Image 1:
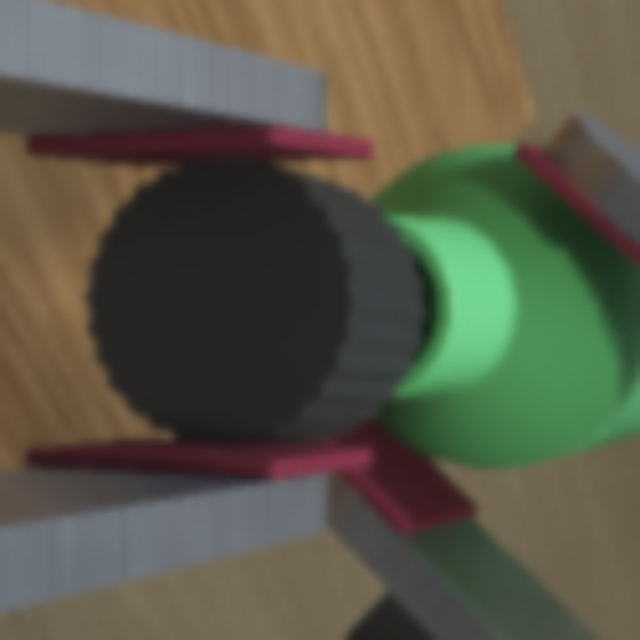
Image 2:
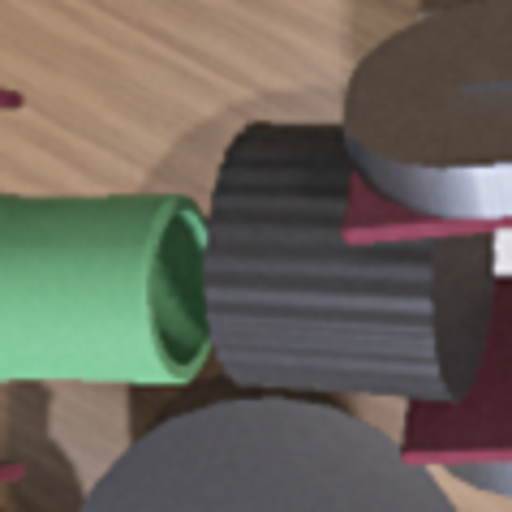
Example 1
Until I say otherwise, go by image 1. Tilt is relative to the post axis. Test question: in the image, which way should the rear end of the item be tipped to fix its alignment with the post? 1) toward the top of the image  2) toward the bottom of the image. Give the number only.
2
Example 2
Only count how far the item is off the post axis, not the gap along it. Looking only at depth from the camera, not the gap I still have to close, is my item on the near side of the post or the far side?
It's on the far side.
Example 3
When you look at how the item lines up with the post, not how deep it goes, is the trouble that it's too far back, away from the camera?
Yes
